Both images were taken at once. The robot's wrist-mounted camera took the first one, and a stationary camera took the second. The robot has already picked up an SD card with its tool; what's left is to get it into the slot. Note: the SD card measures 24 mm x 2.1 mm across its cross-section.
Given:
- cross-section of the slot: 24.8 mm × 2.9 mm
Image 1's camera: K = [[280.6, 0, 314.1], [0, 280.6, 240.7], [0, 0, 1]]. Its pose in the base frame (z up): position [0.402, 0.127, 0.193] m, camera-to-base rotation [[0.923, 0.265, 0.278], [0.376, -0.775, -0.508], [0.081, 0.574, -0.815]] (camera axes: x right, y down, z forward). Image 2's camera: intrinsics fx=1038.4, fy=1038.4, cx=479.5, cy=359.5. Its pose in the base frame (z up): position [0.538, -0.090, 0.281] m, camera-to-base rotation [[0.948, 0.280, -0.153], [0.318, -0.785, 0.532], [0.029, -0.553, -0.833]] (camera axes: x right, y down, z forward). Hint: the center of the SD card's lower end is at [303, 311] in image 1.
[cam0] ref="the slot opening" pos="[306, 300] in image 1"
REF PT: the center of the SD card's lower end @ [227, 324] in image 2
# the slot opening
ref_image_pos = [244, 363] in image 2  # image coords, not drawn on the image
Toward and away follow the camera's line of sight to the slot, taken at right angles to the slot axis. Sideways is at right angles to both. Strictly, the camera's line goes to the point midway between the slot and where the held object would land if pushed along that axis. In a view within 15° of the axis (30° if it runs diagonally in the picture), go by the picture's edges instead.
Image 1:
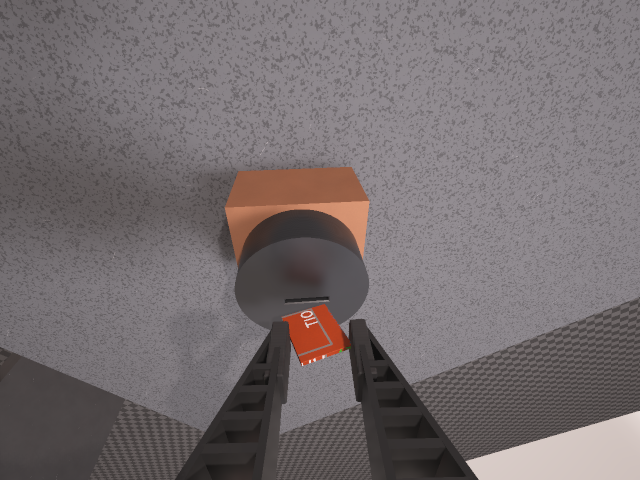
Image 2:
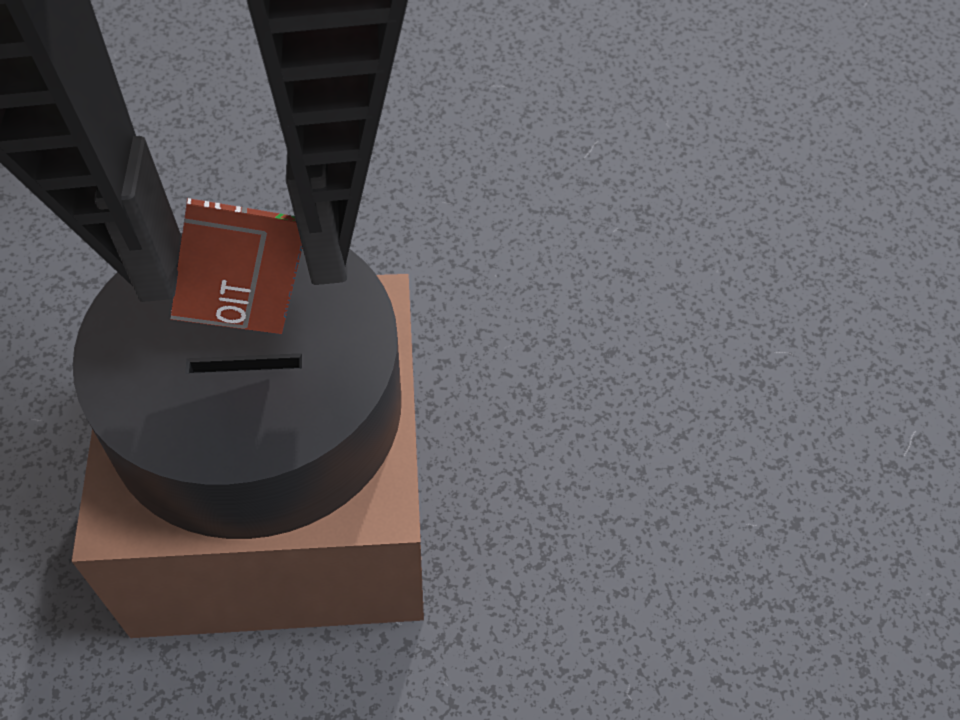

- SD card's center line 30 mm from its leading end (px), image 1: [325, 352]
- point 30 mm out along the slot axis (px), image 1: [310, 347]
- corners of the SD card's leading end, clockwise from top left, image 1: [281, 316], [324, 303], [324, 306], [281, 319]
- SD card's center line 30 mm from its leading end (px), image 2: [247, 218]
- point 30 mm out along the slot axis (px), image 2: [220, 282]
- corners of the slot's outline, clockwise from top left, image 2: [189, 360], [299, 355], [298, 366], [188, 371]
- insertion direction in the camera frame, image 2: [-0.03, 0.55, 0.83]
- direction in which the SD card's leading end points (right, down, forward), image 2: [-0.30, 0.69, 0.66]
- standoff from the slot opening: 10.8 mm
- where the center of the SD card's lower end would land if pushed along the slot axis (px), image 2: [235, 351]
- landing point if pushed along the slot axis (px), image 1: [302, 296]

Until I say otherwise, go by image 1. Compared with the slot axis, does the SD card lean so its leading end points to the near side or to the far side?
far side

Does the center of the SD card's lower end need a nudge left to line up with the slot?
no

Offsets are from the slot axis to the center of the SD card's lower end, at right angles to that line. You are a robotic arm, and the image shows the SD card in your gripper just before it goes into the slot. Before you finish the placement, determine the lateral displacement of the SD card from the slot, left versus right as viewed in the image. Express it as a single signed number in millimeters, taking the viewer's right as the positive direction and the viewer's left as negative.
-2.1 mm

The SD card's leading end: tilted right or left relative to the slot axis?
left

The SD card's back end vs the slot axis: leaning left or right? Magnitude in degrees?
right, 16.7 degrees

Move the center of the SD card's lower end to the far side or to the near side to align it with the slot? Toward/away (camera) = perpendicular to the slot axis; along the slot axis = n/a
far side
